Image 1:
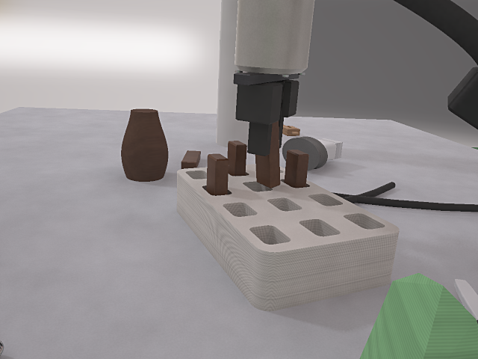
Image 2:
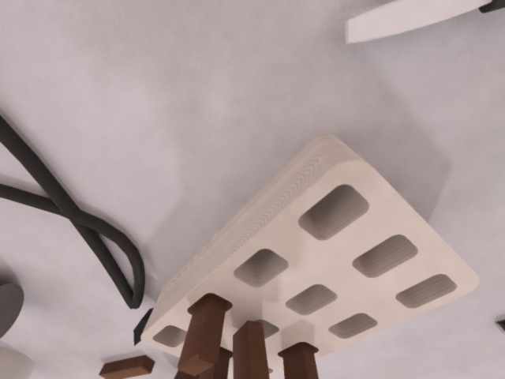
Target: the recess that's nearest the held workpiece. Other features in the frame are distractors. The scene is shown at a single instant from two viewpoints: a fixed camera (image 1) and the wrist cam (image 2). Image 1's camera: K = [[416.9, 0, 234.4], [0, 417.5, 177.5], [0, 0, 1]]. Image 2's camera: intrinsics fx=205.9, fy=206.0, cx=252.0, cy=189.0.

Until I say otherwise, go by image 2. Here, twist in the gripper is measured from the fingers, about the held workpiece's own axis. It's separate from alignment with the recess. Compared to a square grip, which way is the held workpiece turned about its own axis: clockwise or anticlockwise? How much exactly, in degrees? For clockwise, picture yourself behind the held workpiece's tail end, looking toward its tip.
29° clockwise

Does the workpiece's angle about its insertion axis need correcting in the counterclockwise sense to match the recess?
No.

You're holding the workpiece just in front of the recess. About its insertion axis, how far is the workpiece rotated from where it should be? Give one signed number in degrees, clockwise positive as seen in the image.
-11°

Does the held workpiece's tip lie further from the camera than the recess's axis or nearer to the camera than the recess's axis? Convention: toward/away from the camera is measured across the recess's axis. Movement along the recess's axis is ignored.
Nearer

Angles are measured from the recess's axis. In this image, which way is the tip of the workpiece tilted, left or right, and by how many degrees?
Left, 8 degrees

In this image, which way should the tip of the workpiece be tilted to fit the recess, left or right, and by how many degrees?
Right, 8 degrees

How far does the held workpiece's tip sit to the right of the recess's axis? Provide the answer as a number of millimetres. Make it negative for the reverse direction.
-5.3

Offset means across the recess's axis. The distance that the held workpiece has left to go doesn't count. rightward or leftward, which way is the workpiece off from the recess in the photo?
leftward
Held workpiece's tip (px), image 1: [268, 184]
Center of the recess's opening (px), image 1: [257, 186]
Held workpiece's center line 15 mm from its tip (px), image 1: [267, 164]
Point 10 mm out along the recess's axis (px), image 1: [258, 172]
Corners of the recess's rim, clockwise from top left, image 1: [241, 182], [260, 180], [274, 190], [254, 192]
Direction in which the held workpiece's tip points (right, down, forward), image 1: [0.07, 0.93, 0.37]
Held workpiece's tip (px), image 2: [247, 328]
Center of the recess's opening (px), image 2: [257, 332]
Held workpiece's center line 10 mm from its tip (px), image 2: [248, 351]
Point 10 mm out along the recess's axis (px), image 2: [256, 354]
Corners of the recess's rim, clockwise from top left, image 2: [233, 334], [260, 317], [282, 329], [254, 344]
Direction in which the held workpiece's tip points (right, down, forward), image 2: [-0.10, -0.54, 0.84]
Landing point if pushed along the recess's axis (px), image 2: [247, 325]
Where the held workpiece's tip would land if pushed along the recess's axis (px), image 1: [268, 185]
